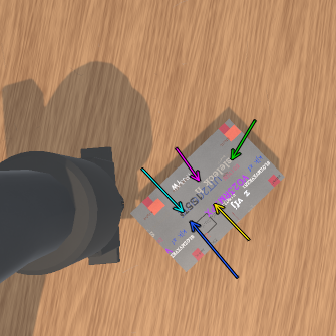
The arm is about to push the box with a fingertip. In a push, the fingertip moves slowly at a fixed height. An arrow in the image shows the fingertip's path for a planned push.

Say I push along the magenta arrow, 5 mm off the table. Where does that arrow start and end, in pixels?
From (176, 148) to (198, 180)

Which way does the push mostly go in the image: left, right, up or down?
down

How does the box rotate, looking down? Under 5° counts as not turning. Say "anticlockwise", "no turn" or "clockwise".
no turn
